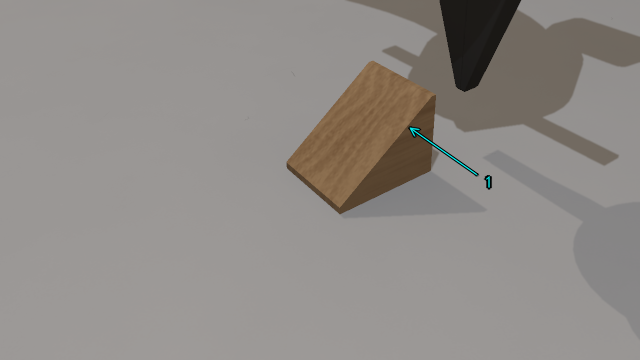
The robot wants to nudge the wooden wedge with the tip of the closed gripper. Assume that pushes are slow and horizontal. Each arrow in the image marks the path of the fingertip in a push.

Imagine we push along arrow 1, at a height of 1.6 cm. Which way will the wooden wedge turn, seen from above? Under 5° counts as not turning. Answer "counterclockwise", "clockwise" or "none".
counterclockwise

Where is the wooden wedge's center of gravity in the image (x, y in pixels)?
[370, 139]
